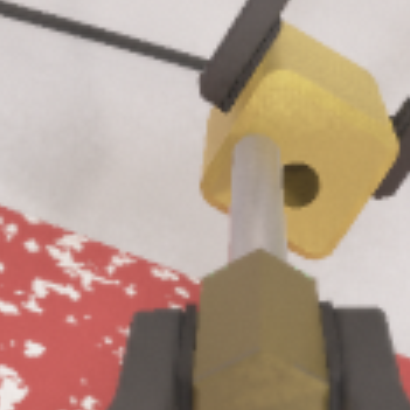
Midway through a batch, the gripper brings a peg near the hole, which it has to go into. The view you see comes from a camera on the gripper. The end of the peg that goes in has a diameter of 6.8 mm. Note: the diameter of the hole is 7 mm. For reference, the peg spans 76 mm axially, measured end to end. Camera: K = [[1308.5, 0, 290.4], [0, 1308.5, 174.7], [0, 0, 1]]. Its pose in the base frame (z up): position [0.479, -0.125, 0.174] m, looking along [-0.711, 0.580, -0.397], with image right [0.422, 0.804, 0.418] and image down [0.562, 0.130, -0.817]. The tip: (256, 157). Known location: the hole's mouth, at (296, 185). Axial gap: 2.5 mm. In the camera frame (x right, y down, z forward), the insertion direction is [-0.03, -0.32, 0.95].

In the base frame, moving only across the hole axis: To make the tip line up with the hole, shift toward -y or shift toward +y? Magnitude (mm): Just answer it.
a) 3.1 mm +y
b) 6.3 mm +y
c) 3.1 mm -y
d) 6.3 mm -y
b
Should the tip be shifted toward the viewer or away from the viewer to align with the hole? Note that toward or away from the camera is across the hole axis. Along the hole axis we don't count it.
Away
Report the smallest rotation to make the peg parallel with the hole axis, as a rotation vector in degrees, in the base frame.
[0, 0, 0]
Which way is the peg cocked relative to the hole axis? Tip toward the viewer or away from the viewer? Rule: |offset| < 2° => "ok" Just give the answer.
ok
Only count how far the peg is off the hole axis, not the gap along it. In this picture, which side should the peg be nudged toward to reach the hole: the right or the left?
It should be nudged toward the right.
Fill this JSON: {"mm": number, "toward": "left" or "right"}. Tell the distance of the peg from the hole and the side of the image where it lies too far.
{"mm": 5.4, "toward": "left"}
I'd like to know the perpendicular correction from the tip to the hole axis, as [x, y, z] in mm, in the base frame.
[3.9, 6.3, -2.3]
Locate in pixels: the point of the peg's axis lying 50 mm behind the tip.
(258, 301)
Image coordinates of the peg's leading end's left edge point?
(232, 158)
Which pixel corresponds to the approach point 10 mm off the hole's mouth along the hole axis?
(298, 209)
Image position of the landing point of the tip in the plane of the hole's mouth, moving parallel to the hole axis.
(256, 151)
